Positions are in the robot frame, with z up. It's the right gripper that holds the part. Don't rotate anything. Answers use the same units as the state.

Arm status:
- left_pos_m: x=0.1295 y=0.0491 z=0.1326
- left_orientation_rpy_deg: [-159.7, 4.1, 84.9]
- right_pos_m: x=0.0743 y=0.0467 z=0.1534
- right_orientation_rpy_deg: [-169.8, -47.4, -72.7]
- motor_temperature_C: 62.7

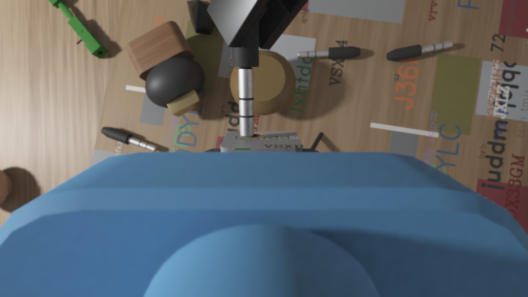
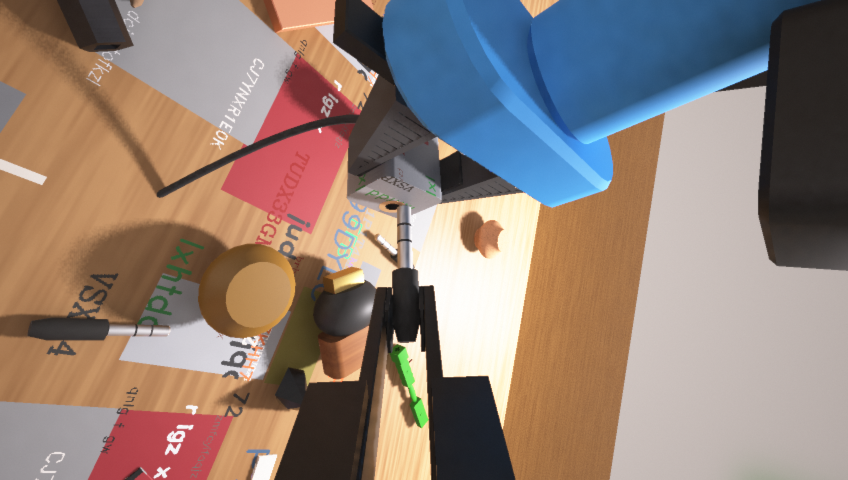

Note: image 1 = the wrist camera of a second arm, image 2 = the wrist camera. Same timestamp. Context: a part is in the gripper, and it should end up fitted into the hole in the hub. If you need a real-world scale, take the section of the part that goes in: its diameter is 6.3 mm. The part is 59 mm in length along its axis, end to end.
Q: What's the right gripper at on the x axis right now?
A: 0.0743 m
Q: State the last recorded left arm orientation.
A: [-159.7, 4.1, 84.9]
